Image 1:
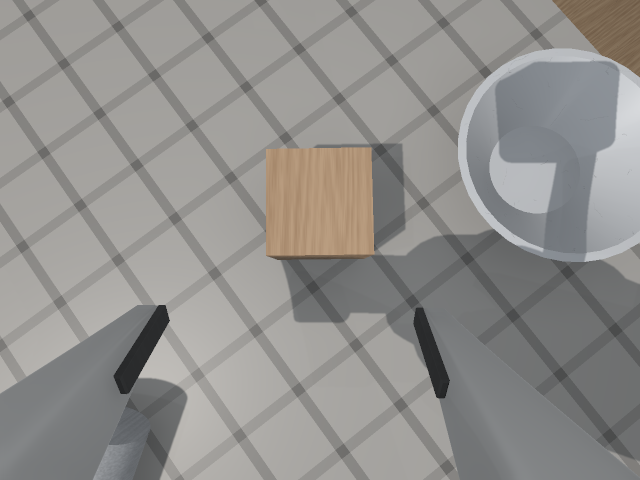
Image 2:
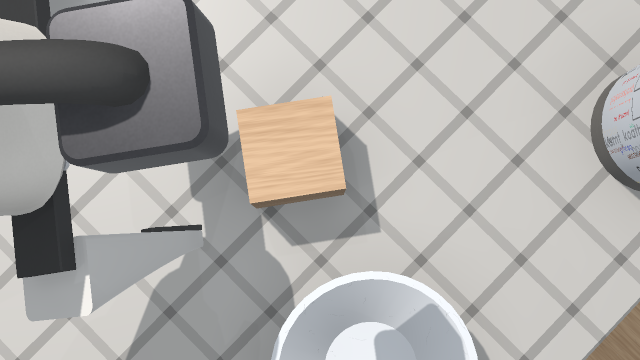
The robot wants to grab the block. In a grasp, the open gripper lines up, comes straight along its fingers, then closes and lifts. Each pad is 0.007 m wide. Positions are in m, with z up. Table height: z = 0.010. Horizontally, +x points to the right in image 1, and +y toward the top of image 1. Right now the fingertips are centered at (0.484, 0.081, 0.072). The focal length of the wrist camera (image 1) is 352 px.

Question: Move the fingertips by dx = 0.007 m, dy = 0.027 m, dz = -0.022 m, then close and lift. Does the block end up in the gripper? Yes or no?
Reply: No

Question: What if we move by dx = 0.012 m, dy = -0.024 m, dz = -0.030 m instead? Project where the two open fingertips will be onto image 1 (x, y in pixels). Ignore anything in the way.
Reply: (231, 368) and (427, 370)

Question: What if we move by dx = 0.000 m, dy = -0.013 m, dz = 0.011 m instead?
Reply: (147, 364) and (426, 368)
